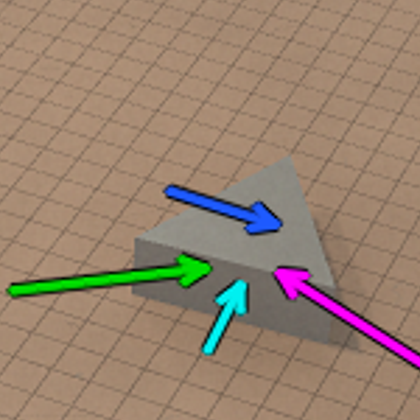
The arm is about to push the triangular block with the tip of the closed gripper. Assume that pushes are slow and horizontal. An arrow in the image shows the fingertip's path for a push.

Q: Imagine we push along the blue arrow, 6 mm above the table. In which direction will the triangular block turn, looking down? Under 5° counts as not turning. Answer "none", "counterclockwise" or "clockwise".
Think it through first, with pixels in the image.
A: The push goes from (170, 191) to (275, 224).
In the image, it goes mostly right.
The center of mass is at (250, 253). Projected to the push's height, it's at (249, 264).
The push's line passes above the center of mass.
Pushing right, above the center of mass, turns it clockwise.
Answer: clockwise
